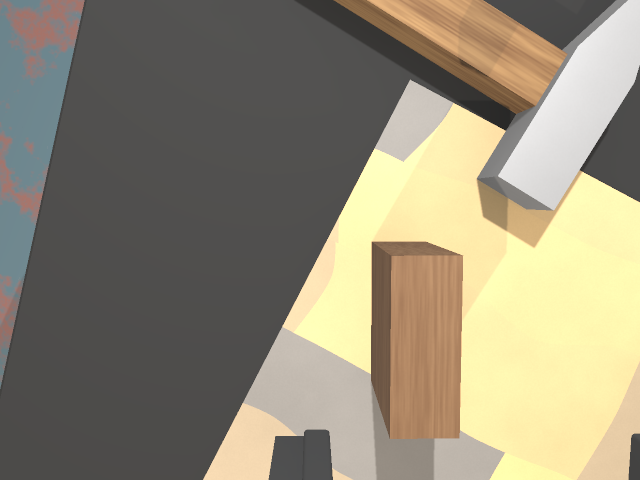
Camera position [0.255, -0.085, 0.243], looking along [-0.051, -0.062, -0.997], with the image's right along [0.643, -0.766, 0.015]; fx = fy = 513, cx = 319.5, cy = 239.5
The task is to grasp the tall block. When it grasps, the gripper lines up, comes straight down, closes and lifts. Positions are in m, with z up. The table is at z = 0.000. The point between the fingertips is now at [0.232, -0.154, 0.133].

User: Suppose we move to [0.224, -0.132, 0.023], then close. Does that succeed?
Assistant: No

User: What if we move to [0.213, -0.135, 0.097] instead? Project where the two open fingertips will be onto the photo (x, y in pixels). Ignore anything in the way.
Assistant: [234, 419] and [461, 421]

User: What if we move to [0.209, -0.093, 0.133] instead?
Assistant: [46, 383] and [354, 387]
